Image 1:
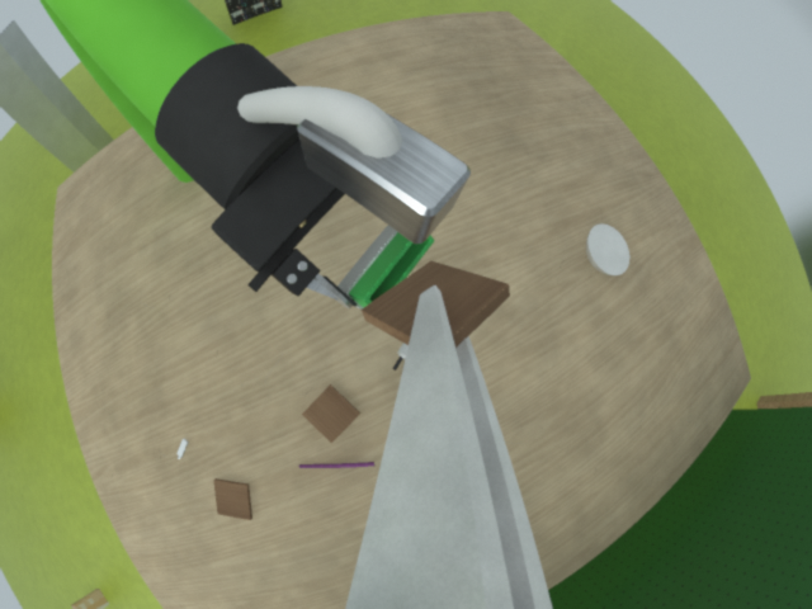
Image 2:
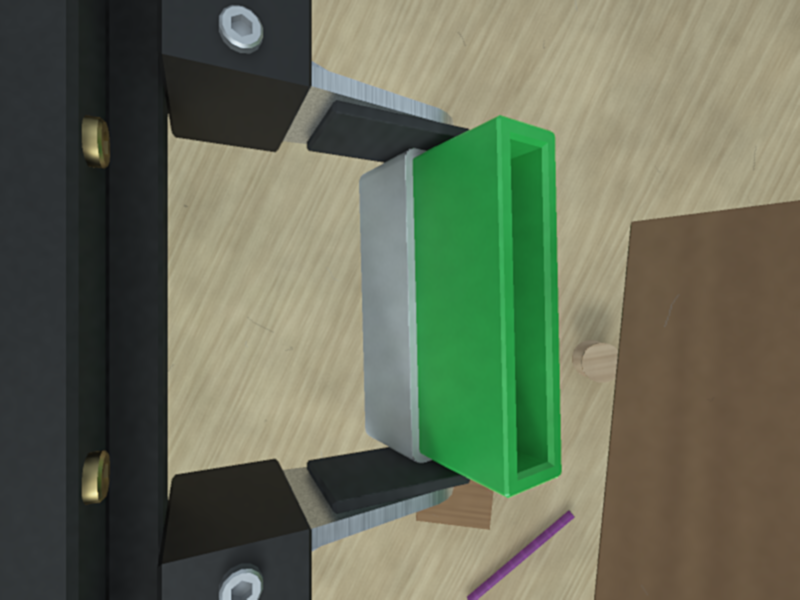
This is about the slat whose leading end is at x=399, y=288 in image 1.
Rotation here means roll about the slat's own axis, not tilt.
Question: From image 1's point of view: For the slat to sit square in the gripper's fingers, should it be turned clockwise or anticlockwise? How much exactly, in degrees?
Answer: anticlockwise, 21°
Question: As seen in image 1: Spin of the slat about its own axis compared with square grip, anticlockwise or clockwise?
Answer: clockwise
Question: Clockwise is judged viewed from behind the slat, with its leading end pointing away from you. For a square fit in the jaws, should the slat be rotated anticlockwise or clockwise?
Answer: anticlockwise
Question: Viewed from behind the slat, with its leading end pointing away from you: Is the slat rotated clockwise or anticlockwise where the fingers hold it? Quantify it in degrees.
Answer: clockwise, 21°
